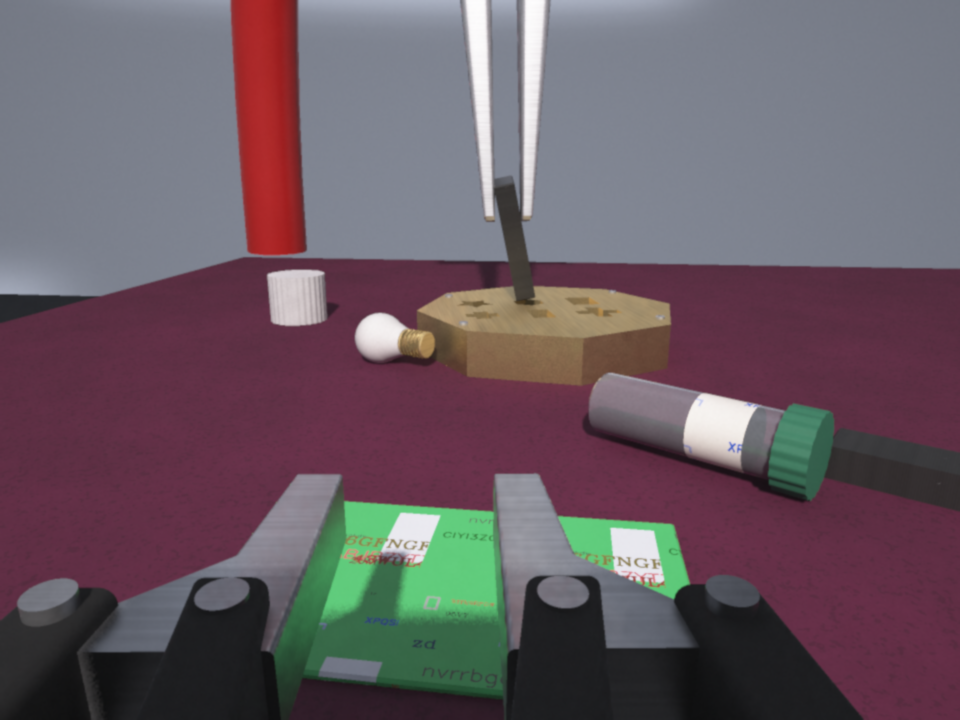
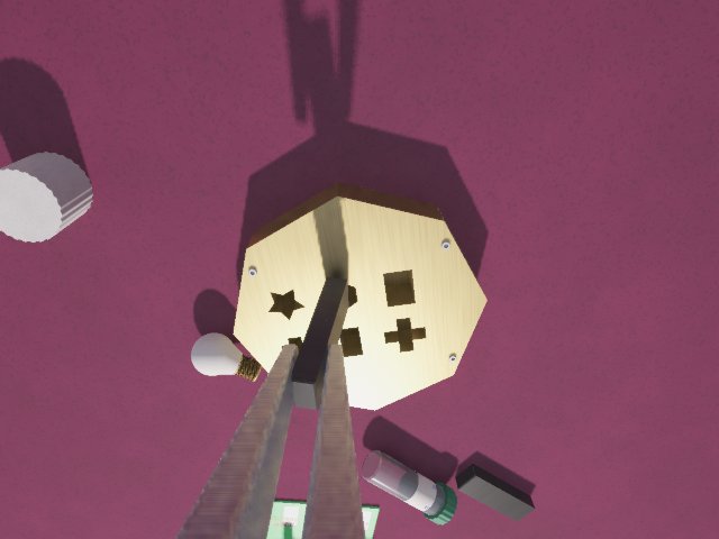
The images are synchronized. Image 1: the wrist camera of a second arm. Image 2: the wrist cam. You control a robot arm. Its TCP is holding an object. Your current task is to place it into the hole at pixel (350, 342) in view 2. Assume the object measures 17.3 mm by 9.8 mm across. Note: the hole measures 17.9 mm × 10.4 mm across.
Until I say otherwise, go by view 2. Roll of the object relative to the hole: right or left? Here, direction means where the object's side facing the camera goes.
Right
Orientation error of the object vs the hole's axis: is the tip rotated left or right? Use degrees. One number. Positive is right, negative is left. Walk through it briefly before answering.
Tip at (338, 291)
50 mm back along its center line: (310, 377)
If it were straight, that would be at (335, 360)
The difference has a component of 26.6 px left
At about 2.64 px/mm, that's 26.6 / 2.64 = 10.1 mm
Its rear end leans asin(10.1 / 50) = 12° that way, so its tip points right
=> 12
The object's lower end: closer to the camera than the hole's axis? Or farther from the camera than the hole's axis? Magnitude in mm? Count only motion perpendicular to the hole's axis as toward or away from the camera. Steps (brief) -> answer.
View 2: tip at (338, 291), hole at (350, 342)
View 1: tip at (524, 293), hole at (541, 313)
Let g be the gap along the axis, d the offset away from view 2's camera, and s the offset to the right in view 2
s ≈ -6.4 mm
In view 2 it looks -23.8 mm out along the axis: 0.61 g + 0.79 d + 0.02 s = -23.8
In view 1 it looks 10.0 mm out along the axis: 0.98 g - 0.2 d + 0.01 s = 10.0
Solving: g = 3.6 mm, d = -32.7 mm
=> 32.7 mm closer
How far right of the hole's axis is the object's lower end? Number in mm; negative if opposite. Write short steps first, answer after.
Tip at (338, 291), hole at (350, 342)
Gap along the axis ≈ 3.5 mm
Pushed straight in, it lands at (338, 287)
Its miss has a component of 13.0 px left
Scale that way ≈ 2.03 px/mm
Offset = 13.0 / 2.03 = 6.4 mm
=> -6.4
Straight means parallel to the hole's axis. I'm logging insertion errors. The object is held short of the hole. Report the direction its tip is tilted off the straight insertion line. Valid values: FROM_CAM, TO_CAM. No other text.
TO_CAM
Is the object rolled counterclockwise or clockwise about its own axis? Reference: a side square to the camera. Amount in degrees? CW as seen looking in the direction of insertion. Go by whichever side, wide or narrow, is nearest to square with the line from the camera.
16 degrees counterclockwise
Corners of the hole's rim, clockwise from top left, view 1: (526, 309), (547, 309), (556, 317), (534, 317)
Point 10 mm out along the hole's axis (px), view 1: (541, 292)
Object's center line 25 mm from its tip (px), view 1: (515, 247)
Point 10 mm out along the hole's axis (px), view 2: (351, 354)
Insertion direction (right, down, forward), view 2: [-0.02, -0.48, 0.88]
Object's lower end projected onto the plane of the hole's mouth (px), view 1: (524, 300)
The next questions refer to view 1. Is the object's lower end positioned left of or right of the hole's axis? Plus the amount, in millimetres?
8.2 mm left
